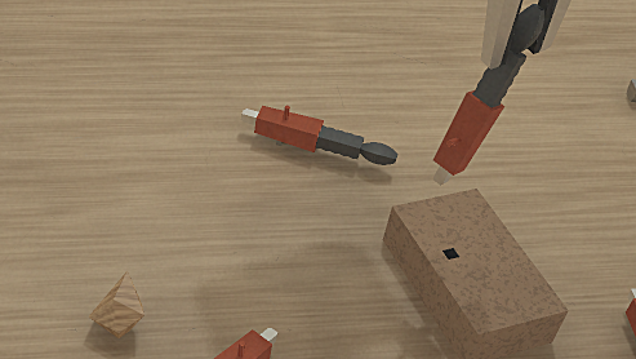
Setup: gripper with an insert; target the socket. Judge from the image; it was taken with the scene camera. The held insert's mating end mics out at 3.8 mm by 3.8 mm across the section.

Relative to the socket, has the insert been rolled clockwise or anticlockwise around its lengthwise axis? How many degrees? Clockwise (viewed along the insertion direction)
Unclear from this view: probably between 10° anticlockwise and 50° anticlockwise. I'd look again from closer, or from another side.
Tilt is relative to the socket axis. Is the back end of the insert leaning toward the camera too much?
No
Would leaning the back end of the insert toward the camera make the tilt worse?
No
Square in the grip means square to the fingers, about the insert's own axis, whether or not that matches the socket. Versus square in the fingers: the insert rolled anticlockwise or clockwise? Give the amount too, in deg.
Can't tell exactly from this view: somewhere between 2° anticlockwise and 42° anticlockwise. I'd look again from closer, or from another side.
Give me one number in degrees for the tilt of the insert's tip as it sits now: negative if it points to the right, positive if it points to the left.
+10°
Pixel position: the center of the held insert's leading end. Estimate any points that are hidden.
(439, 182)
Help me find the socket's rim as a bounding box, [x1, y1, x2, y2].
[442, 248, 459, 259]
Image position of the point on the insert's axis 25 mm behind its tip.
(475, 117)
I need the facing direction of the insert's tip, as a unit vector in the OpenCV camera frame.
[-0.35, 0.71, 0.62]
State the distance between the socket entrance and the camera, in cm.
36.6 cm
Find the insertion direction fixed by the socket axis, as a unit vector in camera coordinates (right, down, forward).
[-0.12, 0.64, 0.76]
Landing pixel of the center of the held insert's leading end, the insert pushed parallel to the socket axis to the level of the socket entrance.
(418, 246)
